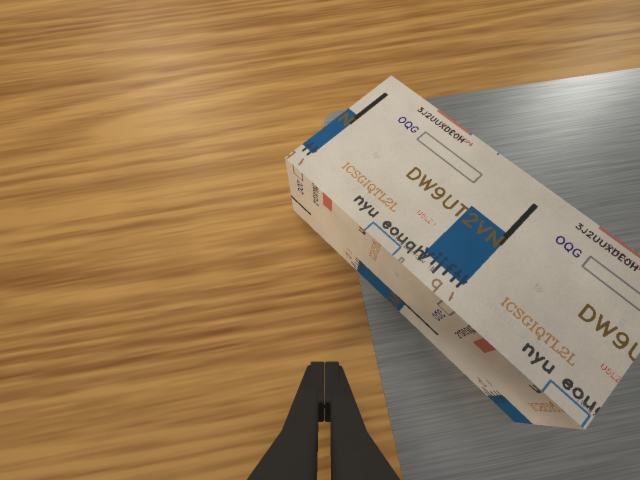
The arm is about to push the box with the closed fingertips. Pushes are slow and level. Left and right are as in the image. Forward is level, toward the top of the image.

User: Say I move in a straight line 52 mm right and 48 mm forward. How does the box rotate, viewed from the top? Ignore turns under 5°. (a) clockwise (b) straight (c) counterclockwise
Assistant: b
